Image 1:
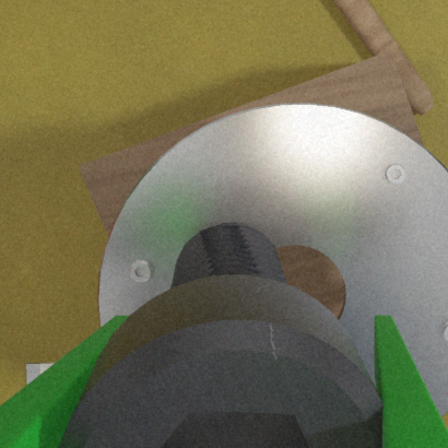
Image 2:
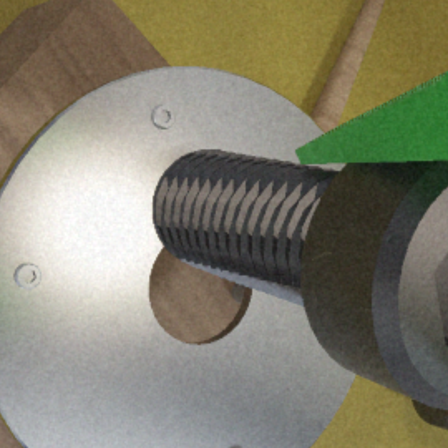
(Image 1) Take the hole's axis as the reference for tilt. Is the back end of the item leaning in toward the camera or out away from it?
away

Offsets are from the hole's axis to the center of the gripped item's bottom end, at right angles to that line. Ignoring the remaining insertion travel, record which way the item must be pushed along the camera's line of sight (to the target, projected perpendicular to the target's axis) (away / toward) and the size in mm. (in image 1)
Away, 4.3 mm

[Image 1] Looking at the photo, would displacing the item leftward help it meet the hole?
No

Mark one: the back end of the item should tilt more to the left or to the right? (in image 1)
left
